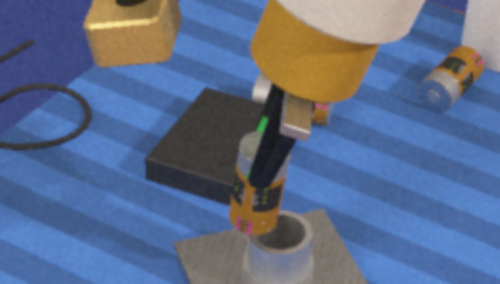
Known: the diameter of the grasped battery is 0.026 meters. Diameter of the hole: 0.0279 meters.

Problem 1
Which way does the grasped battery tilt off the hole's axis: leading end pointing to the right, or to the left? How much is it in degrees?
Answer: 6° left
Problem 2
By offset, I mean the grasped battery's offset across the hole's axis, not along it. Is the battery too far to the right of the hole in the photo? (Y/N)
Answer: N
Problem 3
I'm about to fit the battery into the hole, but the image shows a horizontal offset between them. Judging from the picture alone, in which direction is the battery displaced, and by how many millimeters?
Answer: Left, 15 mm.
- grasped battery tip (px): (253, 217)
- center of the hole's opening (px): (280, 231)
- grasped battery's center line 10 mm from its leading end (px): (255, 204)
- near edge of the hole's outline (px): (279, 249)
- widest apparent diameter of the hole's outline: 52 px
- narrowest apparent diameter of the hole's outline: 35 px
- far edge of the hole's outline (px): (280, 214)
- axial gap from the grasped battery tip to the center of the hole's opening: 9 mm
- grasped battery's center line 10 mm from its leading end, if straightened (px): (253, 203)
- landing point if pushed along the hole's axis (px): (252, 230)
